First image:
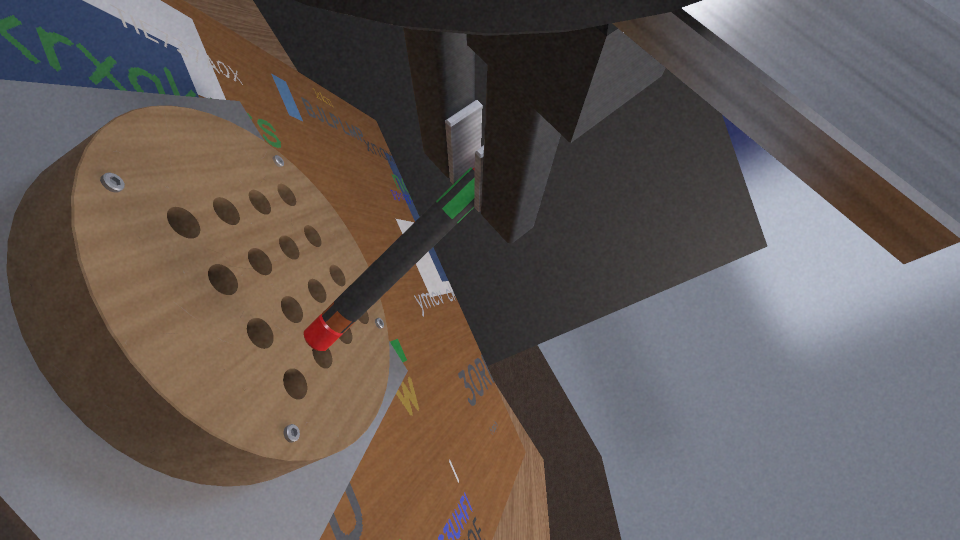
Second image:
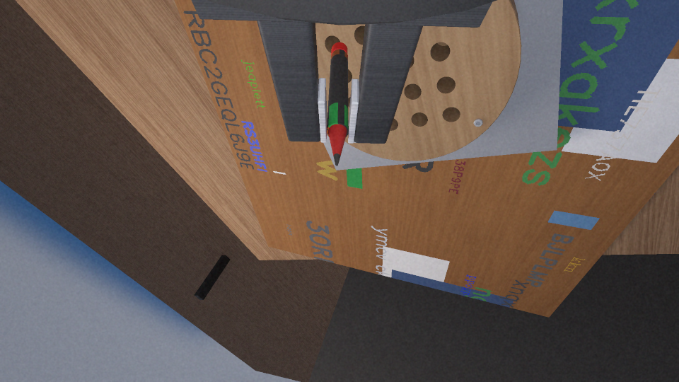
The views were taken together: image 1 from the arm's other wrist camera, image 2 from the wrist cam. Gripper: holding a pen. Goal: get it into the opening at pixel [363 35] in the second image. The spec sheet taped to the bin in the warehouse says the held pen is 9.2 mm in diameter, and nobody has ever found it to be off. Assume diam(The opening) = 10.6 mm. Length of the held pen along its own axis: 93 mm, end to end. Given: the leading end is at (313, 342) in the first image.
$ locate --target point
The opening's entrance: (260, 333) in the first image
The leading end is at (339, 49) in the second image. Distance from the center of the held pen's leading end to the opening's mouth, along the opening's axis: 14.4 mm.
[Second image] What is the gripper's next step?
Swing the pen's tail end 18 degrees left and 3 degrees toward the top of the picture, pivoting on its leading end. Move the pen 9.5 mm right and 3.7 mm toward the top of the picture. Then guide it straight in.
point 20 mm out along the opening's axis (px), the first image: (309, 307)
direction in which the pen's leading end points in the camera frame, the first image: [-0.72, 0.68, 0.12]
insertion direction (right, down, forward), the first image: [-0.87, 0.42, 0.24]
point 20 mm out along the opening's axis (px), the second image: (352, 48)
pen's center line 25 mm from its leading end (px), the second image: (339, 72)
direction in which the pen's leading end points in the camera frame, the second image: [0.01, -0.75, 0.66]
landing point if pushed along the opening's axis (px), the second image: (347, 40)
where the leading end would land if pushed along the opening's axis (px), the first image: (278, 359)
